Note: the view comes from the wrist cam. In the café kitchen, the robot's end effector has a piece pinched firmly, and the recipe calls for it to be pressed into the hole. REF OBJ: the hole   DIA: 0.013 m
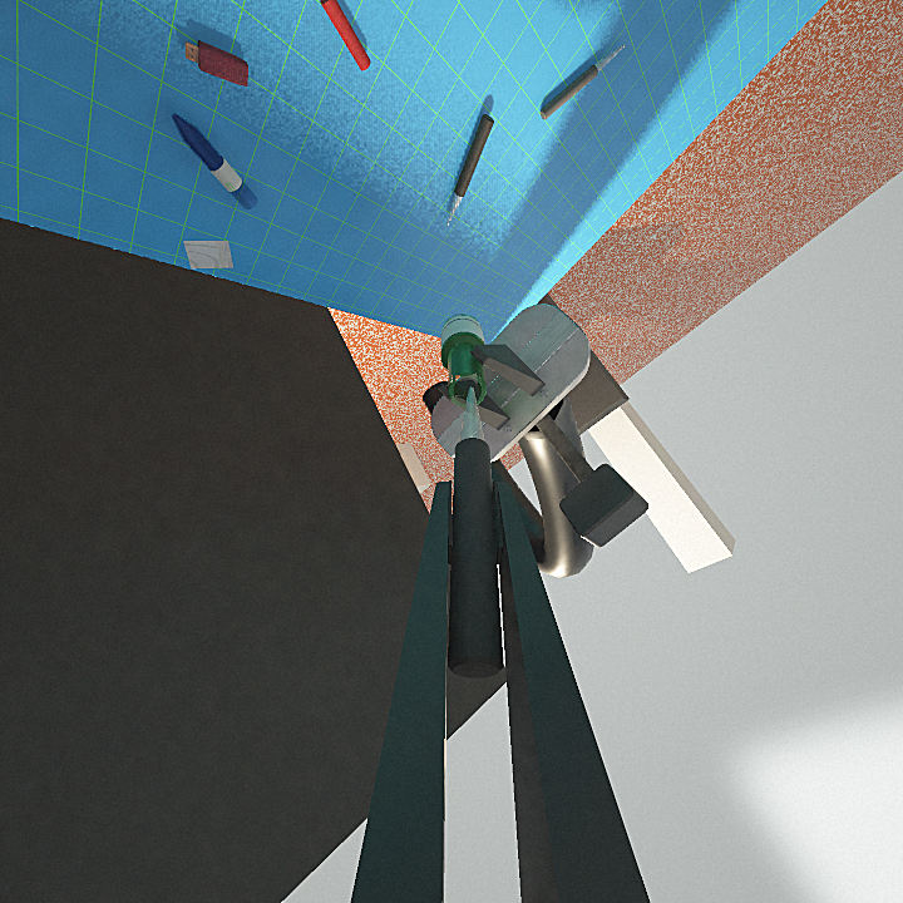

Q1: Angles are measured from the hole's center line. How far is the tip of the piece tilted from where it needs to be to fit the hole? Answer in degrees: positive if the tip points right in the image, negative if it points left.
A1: +3°

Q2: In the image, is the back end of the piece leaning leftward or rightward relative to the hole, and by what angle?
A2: Leftward, 3°

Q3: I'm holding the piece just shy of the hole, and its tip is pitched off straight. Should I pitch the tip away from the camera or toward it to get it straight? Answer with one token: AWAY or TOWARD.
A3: AWAY

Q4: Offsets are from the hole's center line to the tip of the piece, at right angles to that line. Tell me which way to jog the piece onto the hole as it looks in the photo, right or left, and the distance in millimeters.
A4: Left, 1.7 millimeters

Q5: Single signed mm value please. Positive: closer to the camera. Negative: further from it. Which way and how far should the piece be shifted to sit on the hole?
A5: -7.1

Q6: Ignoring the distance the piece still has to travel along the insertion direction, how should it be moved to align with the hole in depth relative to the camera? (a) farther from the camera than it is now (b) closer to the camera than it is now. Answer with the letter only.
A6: a

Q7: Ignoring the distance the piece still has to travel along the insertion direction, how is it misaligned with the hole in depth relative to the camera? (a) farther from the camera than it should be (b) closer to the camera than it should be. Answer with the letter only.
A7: b
